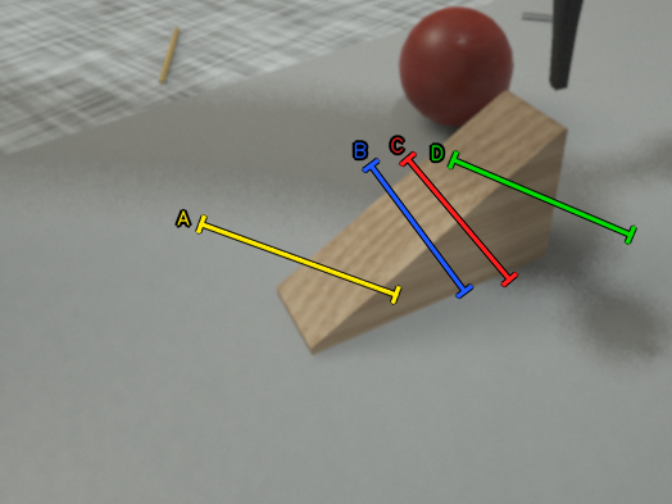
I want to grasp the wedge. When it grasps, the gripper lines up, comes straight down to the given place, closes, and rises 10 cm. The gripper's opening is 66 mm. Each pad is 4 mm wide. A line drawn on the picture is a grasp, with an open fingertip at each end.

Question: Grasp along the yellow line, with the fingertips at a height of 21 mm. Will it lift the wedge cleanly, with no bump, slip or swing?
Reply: No.
